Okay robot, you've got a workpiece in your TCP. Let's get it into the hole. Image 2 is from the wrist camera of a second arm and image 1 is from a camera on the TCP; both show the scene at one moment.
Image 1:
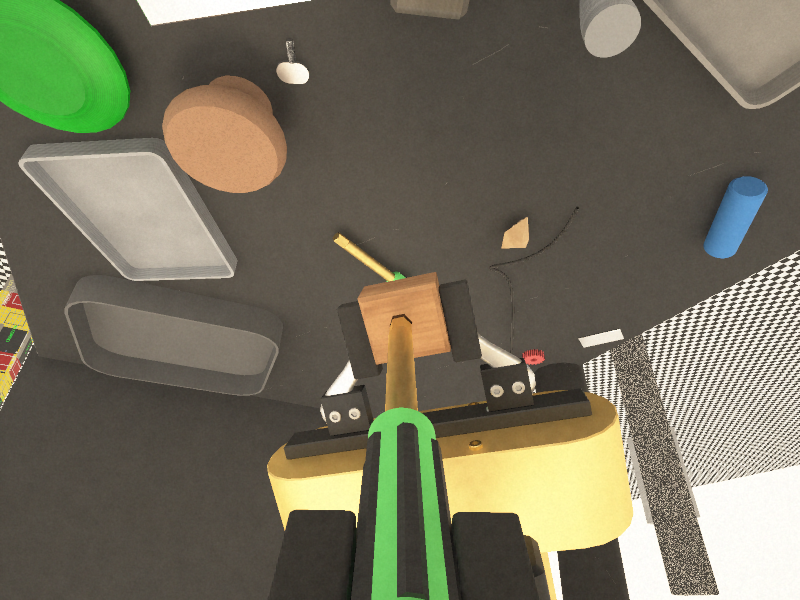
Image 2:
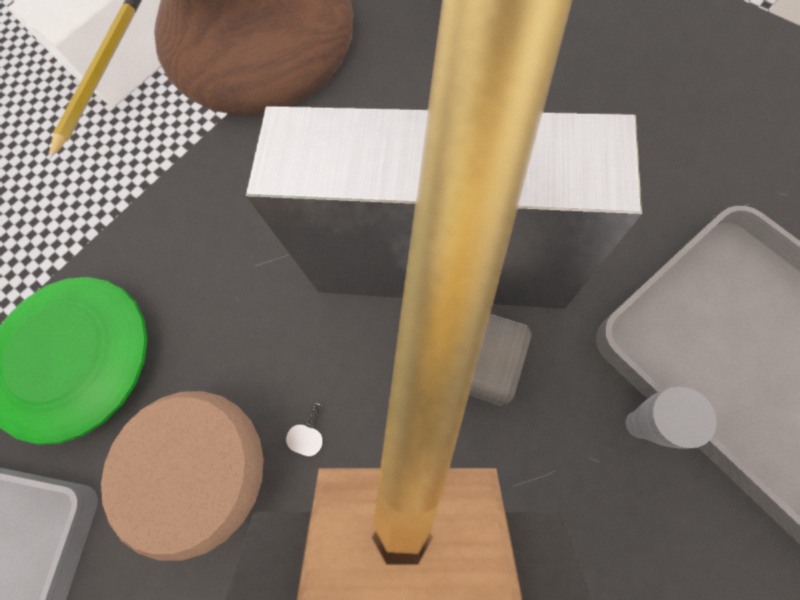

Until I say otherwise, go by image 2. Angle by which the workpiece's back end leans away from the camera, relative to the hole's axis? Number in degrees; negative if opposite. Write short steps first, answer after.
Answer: If it were straight, the workpiece would be seen about 30° from end-on
It's seen about 30° from end-on
Its back end leans 30 - 30 = 0°
So: 0
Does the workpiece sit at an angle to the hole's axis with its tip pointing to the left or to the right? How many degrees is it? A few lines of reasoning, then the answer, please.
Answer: Tip at x=402, y=528
50 mm back along its center line: x=471, y=175
If it were straight, that would be at x=403, y=170
The difference has a component of 67.7 px to the right
At about 12.81 px/mm, that's 67.7 / 12.81 = 5.3 mm
Its back end leans asin(5.3 / 50) = 6° that way, so its tip points to the left
So: 6 deg left
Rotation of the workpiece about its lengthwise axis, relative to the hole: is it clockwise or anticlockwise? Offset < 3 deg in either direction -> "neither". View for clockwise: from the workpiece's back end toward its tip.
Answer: neither
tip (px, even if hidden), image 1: x=400, y=326
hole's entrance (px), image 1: x=400, y=324
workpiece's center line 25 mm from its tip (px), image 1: x=400, y=355
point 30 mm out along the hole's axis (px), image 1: x=391, y=361
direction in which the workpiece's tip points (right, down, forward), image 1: [0.00, -0.30, 0.95]
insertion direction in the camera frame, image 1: [0.10, -0.32, 0.94]
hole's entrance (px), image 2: x=402, y=537
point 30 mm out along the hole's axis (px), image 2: x=402, y=378
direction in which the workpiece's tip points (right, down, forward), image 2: [-0.11, 0.82, 0.56]
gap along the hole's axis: 2.1 mm
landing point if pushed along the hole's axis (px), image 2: x=402, y=537
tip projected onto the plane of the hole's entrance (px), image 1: x=400, y=324
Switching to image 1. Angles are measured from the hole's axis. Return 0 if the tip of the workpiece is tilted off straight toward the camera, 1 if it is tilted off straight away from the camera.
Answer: 1
